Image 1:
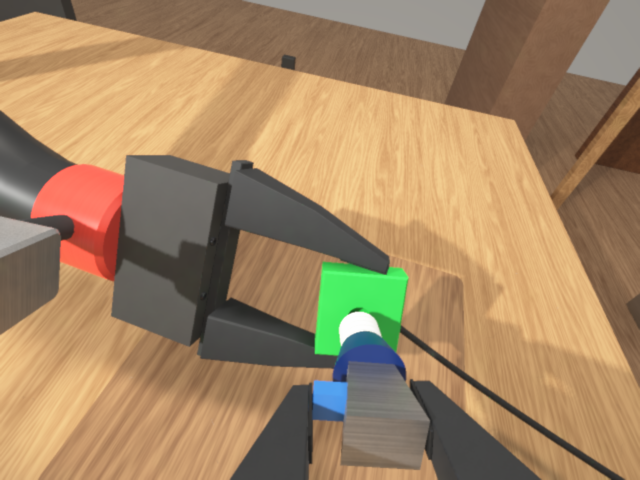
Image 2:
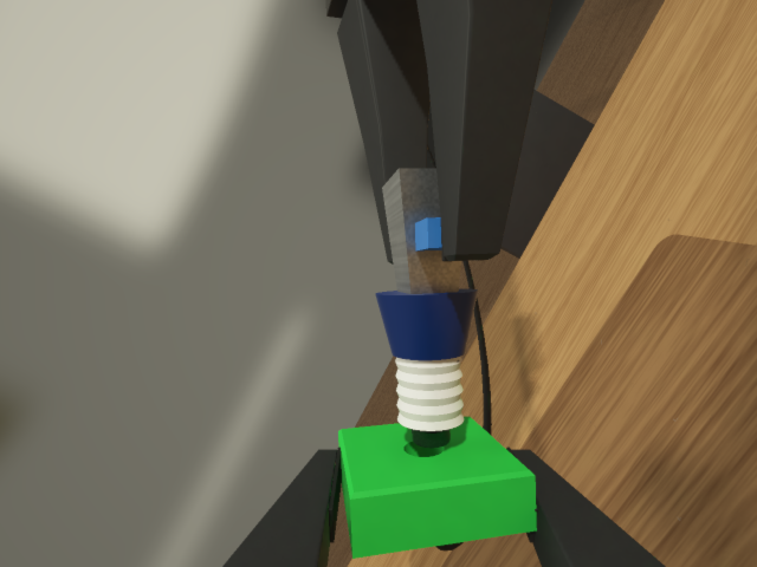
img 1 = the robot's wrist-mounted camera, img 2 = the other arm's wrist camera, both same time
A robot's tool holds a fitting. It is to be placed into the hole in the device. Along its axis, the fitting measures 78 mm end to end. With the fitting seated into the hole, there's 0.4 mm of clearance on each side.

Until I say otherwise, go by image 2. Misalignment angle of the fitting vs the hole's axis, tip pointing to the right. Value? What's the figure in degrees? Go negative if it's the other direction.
0
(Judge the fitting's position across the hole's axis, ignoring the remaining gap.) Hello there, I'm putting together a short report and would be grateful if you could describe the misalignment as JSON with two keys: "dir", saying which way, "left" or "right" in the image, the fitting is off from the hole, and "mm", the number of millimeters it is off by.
{"dir": "right", "mm": 2.3}
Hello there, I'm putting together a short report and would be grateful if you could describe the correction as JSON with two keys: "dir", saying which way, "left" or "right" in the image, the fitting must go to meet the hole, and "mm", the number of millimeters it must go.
{"dir": "left", "mm": 2.3}
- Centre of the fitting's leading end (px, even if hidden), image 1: (357, 323)
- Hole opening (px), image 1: (358, 317)
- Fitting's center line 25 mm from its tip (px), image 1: (363, 349)
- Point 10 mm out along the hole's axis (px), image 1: (361, 327)
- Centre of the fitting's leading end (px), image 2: (431, 440)
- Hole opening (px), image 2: (423, 448)
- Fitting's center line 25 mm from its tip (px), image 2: (428, 358)
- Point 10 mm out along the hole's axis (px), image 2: (422, 415)
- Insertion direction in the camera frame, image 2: [0.04, 1.00, 0.04]
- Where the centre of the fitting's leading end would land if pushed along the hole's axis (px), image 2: (431, 448)
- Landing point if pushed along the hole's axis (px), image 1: (356, 321)
